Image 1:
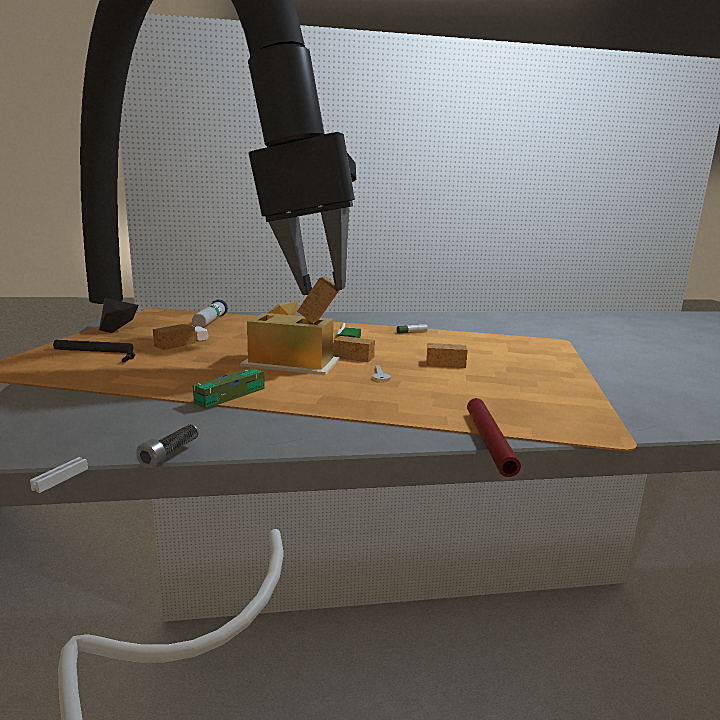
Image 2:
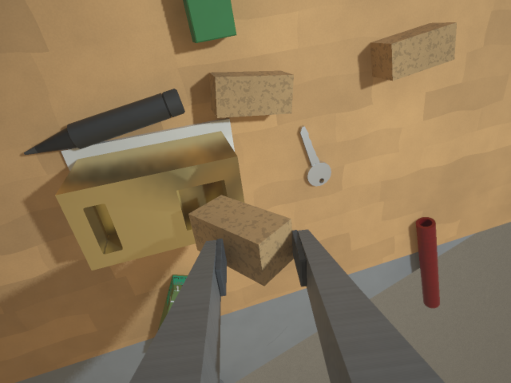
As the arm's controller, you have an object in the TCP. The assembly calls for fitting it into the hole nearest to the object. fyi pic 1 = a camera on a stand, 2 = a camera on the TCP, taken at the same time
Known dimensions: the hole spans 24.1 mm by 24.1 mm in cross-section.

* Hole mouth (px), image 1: (309, 321)
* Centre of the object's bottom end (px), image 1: (308, 315)
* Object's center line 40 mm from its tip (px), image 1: (328, 285)
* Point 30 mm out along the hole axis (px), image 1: (309, 294)
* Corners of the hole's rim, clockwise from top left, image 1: (295, 323), (302, 318), (323, 320), (316, 324)
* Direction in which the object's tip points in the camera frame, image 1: [-0.57, 0.75, 0.34]
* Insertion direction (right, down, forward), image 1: [-0.03, 0.96, 0.29]
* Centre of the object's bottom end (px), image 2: (209, 222)
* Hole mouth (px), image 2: (205, 205)
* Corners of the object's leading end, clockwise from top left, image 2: (188, 213), (221, 194), (227, 229), (197, 250)
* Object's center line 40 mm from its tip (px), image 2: (271, 249)
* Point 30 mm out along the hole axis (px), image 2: (214, 238)
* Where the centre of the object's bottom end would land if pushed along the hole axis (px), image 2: (207, 214)
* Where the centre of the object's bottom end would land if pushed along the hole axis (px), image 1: (308, 322)
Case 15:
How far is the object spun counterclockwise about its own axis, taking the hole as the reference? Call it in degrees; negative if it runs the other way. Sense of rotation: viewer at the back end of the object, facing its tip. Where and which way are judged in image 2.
-1
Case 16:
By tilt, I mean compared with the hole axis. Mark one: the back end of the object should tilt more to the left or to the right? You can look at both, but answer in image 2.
left
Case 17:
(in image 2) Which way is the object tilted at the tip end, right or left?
Left
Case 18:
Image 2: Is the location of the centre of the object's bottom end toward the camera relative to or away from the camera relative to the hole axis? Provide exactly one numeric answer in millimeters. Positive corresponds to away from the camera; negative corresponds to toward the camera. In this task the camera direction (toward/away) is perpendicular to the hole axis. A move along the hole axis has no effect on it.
6
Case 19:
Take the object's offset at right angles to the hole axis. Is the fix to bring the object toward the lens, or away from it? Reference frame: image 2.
Toward the lens, 6 mm.
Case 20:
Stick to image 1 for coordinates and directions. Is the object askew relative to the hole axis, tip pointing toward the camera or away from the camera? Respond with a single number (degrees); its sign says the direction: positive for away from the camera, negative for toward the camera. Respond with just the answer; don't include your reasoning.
10
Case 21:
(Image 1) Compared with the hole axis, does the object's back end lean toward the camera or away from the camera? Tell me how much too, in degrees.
Toward, 10°
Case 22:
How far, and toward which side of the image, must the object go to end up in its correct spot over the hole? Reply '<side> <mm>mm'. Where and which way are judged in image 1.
right 2mm
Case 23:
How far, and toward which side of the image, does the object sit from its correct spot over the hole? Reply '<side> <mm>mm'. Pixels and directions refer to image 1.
left 2mm
